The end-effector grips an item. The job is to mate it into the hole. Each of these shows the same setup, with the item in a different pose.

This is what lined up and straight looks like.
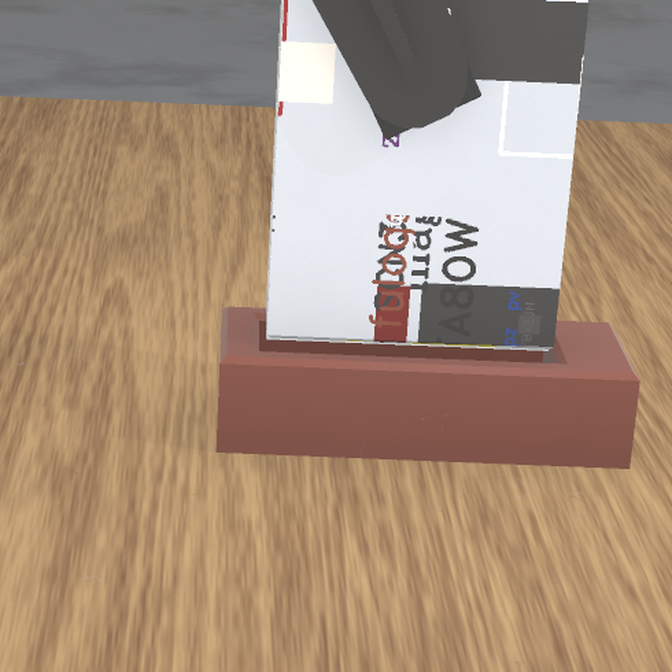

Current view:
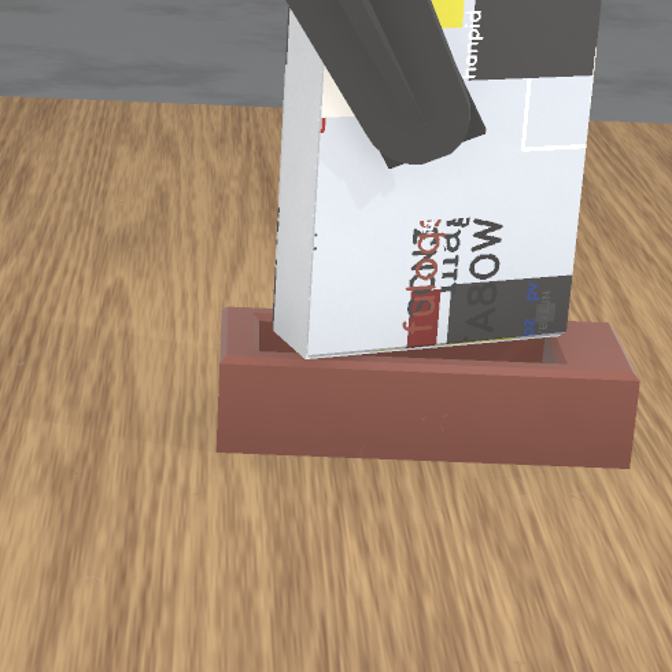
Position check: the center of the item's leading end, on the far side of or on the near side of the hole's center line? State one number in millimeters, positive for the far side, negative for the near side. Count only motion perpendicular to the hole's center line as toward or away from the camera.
0.3

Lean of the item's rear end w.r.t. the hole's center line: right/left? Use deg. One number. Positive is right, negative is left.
0

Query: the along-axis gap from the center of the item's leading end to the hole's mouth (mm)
1.2 mm

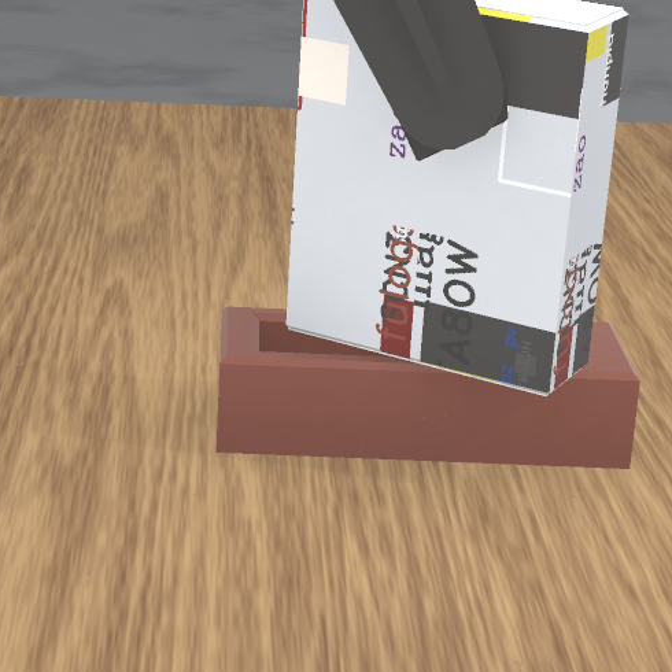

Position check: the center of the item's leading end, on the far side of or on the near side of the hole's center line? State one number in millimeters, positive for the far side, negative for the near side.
-13.6

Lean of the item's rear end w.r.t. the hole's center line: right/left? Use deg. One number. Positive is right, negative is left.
0

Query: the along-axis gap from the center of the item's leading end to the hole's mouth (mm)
2.5 mm

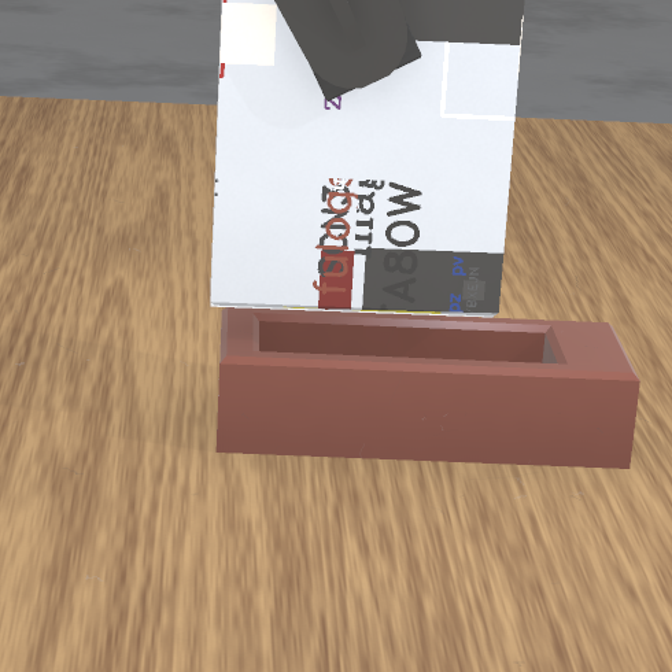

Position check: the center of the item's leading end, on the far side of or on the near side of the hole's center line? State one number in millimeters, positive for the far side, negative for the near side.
0.1

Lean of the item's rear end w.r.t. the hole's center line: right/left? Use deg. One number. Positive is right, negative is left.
0

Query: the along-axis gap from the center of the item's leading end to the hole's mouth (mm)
8.0 mm

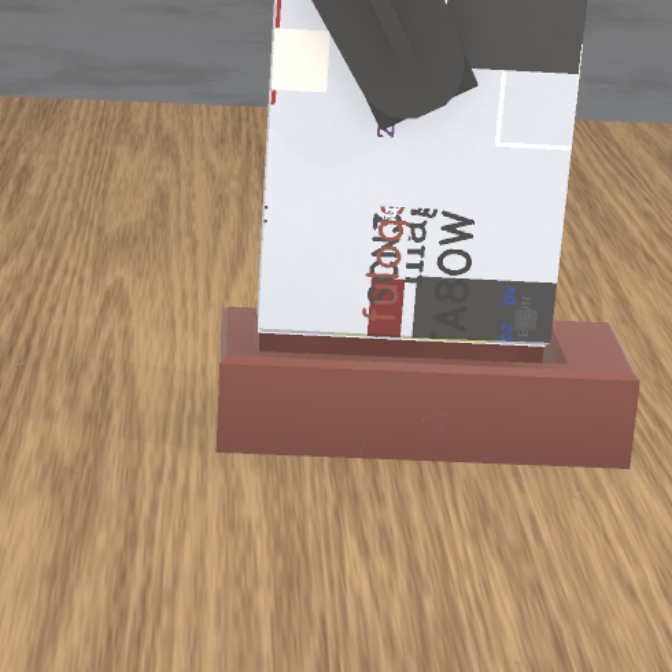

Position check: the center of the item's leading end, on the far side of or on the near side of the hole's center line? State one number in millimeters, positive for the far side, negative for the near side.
-8.1

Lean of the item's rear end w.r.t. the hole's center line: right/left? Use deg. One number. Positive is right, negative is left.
0

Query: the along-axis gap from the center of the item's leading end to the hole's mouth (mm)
5.5 mm

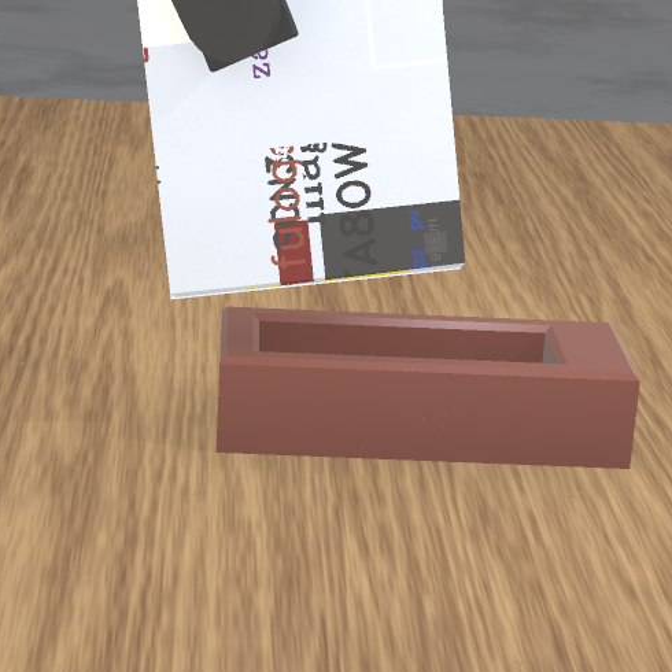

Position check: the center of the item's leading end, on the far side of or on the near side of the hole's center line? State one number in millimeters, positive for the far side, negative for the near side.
-10.0

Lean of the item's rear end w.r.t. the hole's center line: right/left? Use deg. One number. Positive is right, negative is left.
-9

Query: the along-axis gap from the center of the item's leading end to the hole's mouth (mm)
15.8 mm

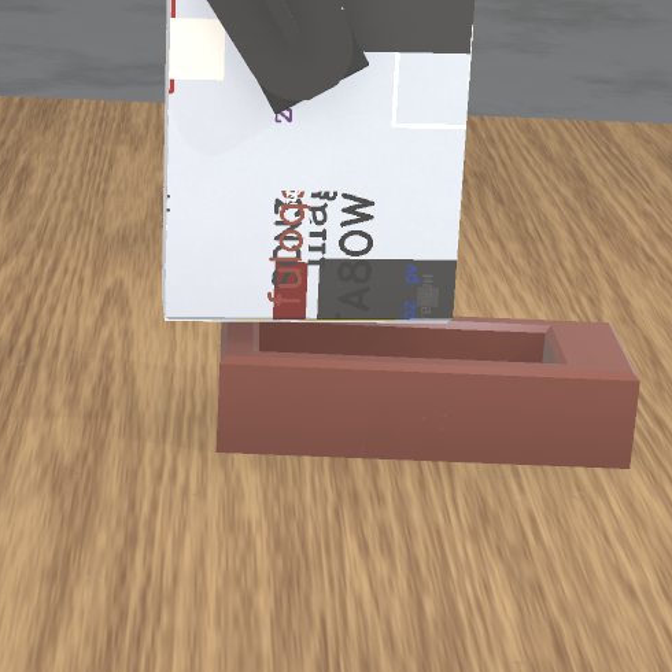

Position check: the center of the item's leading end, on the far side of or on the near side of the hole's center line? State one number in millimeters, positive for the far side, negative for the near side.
-2.0

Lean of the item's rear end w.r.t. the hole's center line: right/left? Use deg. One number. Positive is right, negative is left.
-1

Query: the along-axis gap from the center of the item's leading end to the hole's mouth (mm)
6.1 mm
